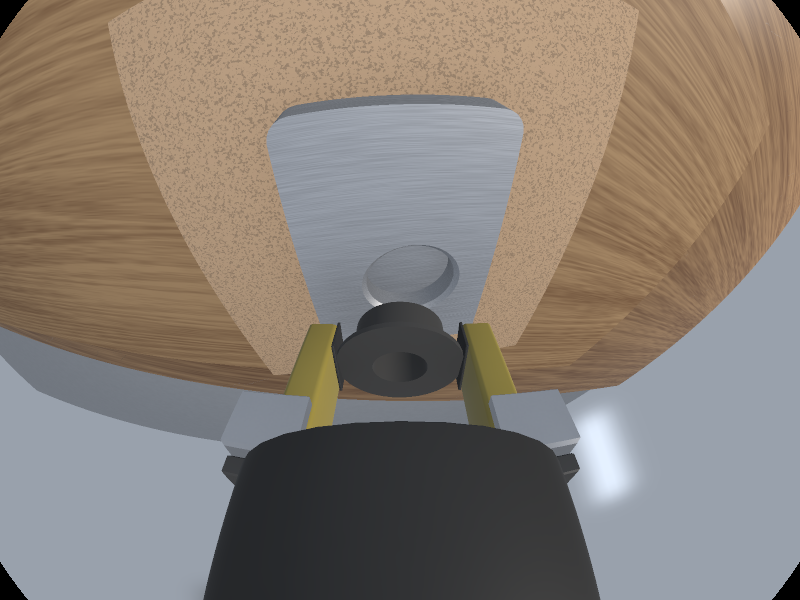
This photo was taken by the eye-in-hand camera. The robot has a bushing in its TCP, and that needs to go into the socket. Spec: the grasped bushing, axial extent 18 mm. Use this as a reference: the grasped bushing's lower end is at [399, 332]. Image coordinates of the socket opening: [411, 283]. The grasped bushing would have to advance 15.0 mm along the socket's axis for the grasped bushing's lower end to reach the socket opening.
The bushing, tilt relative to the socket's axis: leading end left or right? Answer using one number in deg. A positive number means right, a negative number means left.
6.9

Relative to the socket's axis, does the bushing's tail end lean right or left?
Left

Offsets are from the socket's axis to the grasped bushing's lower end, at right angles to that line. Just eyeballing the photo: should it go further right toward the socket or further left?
It should go further right.

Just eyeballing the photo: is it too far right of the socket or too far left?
It's too far left.

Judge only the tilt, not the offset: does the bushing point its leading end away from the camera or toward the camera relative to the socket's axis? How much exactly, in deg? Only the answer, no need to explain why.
Away, 7.5°

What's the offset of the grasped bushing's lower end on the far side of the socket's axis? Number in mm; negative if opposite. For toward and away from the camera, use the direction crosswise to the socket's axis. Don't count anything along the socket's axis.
11.6

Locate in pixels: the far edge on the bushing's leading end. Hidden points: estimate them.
[405, 357]

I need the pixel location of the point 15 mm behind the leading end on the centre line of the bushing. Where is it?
[400, 362]

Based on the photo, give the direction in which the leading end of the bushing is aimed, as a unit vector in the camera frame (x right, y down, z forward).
[0.00, -0.69, 0.72]

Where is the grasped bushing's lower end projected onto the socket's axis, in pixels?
[418, 311]

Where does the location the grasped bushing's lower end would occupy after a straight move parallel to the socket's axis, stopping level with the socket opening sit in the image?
[395, 304]

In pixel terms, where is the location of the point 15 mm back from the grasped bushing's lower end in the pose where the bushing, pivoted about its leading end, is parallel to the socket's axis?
[405, 364]

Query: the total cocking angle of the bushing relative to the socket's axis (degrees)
10.2°
